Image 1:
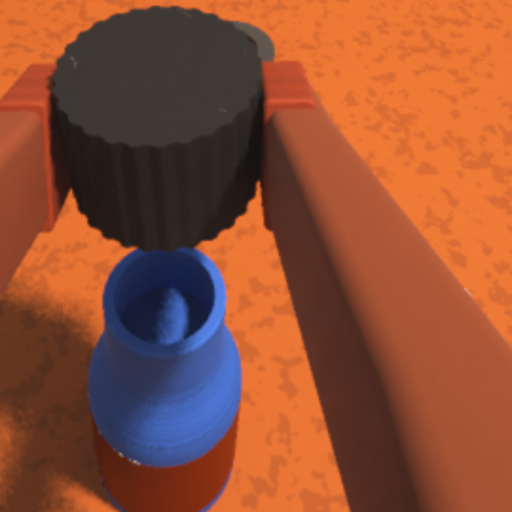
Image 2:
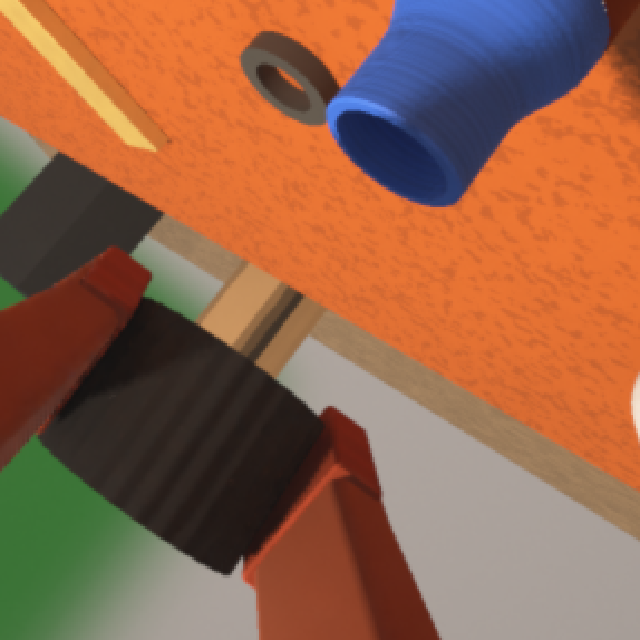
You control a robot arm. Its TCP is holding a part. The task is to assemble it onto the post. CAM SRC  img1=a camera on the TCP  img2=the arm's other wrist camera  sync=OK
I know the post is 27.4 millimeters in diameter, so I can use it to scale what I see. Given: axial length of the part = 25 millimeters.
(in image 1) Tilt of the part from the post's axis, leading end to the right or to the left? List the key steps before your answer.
Leading end at (166, 170)
20 mm back along its center line: (159, 89)
If it were straight, that would be at (165, 90)
The difference has a component of 6.2 px to the left
At about 5.95 px/mm, that's 6.2 / 5.95 = 1.0 mm
Its tail end leans asin(1.0 / 20) = 3° that way, so its leading end points to the right
Final answer: Right
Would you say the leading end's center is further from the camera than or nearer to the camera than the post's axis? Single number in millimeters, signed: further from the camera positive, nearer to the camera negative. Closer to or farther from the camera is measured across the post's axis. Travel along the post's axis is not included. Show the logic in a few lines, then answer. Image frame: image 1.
Image 1: leading end at (166, 170), post at (164, 293)
Image 2: leading end at (230, 361), post at (390, 156)
Let g be the gap along the axis, d the offset away from image 1's camera, and s the offset to the right in image 1
s ≈ 0.6 mm
In image 1 it looks 20.8 mm out along the axis: 0.53 g + 0.85 d = 20.8
In image 2 it looks 39.3 mm out along the axis: 0.92 g + 0.4 d - 0.04 s = 39.3
Solving: g = 44.0 mm, d = -3.0 mm
Final answer: -3.0
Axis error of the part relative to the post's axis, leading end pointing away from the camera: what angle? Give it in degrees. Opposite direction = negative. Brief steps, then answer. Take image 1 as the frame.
If it were straight, the part would be seen about 40° from end-on
It's seen about 41° from end-on
Its tail end leans 41 - 40 = 1° further from the camera, so its leading end points nearer to the camera
Final answer: -1
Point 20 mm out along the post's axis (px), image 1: (163, 238)
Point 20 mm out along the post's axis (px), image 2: (321, 246)
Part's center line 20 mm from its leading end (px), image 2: (153, 474)
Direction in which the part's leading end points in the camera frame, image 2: [0.56, -0.79, 0.25]
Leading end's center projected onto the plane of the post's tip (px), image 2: (393, 149)
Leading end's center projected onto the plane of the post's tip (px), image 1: (167, 306)
